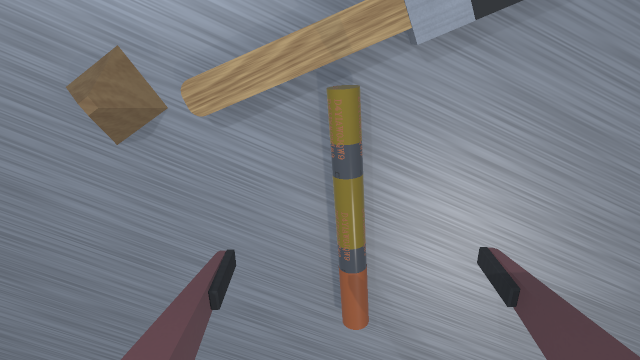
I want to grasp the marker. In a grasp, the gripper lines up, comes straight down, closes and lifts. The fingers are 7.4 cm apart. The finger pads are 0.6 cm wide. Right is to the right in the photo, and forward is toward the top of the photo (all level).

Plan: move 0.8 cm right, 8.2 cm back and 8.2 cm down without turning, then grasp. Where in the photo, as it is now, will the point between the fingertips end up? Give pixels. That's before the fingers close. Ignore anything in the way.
[351, 297]

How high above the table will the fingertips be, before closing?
0.7 cm

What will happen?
It's held firmly, and lifts cleanly.
